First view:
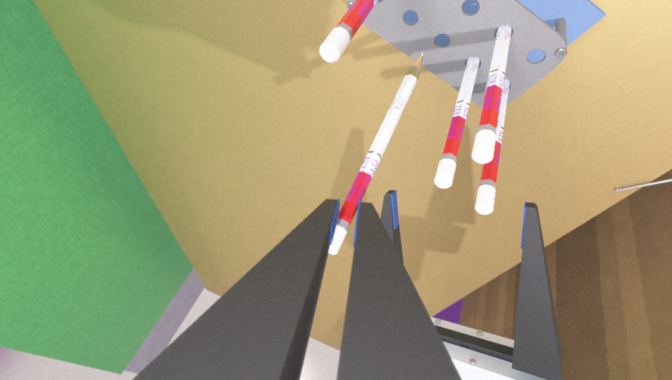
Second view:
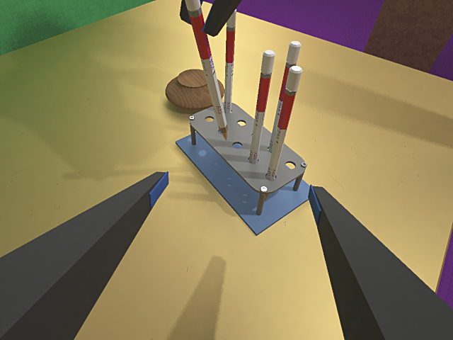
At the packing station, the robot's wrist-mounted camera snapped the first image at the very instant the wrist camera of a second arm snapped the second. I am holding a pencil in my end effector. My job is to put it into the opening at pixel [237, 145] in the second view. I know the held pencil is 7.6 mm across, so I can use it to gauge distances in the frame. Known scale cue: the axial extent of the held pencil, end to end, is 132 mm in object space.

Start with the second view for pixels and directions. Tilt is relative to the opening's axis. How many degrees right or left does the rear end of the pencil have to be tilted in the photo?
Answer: 9.5° right.
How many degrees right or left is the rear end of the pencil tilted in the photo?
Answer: 9.5° left.
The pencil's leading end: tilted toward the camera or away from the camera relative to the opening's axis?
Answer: Away
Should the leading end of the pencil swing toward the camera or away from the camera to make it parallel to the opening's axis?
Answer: Toward
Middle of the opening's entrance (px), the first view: (442, 41)
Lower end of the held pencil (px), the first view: (423, 52)
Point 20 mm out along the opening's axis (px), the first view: (435, 59)
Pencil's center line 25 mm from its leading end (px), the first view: (408, 83)
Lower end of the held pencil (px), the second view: (226, 140)
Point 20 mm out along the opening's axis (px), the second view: (238, 128)
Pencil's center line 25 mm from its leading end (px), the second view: (221, 122)
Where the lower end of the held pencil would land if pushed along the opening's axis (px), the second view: (226, 145)
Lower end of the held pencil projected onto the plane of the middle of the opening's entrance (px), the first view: (425, 47)
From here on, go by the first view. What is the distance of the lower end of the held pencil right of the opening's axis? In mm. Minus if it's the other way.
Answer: -7.9
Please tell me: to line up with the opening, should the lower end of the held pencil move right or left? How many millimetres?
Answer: 7.9 mm right
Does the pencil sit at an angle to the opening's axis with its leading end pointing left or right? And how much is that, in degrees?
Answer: 2.6 degrees right
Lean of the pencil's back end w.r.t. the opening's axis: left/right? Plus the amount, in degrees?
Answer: 2.6 degrees left
